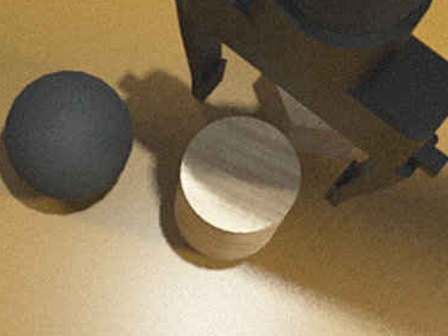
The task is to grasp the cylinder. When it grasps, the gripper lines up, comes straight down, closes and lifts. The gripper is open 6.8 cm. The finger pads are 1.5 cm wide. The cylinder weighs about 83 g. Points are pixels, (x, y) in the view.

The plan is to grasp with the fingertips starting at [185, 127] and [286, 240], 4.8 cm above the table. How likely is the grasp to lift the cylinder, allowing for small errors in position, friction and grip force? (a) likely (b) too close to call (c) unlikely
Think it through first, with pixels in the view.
Way in: clear.
The fingers overlap it by 1.9 cm from their tips.
Width at the pads: 5.0 cm
Once gripped, the pads press on it head-on.
Weight: about 83 g
Center of mass: [233, 192], 0.0 cm horizontally from the middle of where it's gripped
The pads can hold that.
Answer: a
